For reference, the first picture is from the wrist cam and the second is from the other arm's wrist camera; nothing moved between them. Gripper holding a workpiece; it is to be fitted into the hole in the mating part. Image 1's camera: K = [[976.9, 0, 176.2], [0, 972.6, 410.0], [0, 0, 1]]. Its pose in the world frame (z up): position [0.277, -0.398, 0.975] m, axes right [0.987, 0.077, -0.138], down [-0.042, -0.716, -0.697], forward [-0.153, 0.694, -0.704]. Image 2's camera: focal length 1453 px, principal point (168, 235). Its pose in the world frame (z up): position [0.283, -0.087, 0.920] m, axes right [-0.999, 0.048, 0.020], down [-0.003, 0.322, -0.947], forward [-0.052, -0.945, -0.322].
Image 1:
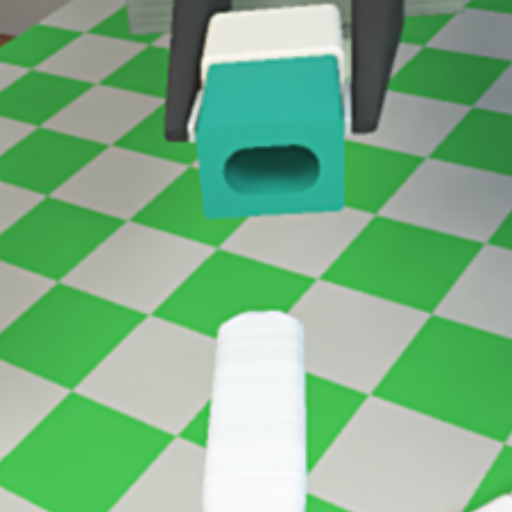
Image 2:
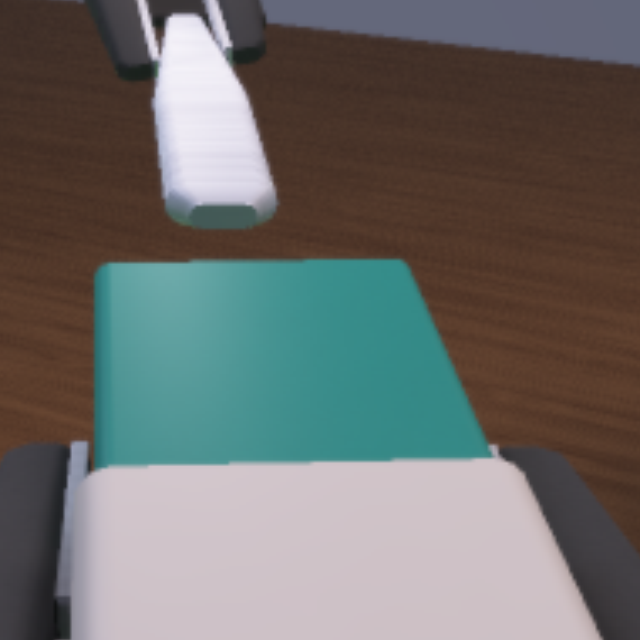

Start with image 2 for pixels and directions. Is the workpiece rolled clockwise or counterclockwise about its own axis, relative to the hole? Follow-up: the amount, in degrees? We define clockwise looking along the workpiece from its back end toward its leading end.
1° counterclockwise
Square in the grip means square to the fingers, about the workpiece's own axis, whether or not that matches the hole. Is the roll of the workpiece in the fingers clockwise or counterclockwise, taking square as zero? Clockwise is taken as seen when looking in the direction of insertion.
Counterclockwise
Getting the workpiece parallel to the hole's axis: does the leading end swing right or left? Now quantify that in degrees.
0°
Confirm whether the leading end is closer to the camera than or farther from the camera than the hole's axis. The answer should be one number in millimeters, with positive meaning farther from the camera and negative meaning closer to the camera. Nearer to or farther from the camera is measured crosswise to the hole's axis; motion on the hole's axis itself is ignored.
5.9
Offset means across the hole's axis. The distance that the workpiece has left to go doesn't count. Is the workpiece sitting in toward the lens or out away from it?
out
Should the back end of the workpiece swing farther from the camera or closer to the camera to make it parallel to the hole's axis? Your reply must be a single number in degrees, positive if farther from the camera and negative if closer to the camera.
0
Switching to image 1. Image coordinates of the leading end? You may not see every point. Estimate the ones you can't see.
(261, 320)
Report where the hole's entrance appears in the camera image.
(271, 170)
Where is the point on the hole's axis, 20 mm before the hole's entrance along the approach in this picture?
(269, 216)
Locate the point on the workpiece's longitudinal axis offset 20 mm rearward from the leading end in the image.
(258, 389)
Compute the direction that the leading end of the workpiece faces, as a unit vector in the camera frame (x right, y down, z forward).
[0.09, -0.64, 0.76]
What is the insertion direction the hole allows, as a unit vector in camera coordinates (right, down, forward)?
[0.09, -0.64, 0.76]
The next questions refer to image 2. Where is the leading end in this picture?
(223, 216)
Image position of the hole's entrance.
(250, 357)
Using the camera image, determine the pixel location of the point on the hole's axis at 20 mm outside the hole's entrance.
(232, 268)
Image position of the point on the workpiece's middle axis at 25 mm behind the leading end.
(209, 145)
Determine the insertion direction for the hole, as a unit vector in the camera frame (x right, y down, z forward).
[0.05, 0.42, -0.91]
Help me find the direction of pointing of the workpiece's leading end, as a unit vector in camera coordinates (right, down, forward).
[0.05, 0.42, -0.91]
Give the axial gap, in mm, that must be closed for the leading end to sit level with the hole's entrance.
47.0 mm
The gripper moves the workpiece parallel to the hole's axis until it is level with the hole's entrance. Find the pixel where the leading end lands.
(261, 407)
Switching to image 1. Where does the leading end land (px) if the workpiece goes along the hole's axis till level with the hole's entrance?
(266, 195)
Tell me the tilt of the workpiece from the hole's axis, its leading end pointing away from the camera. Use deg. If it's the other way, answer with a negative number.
0
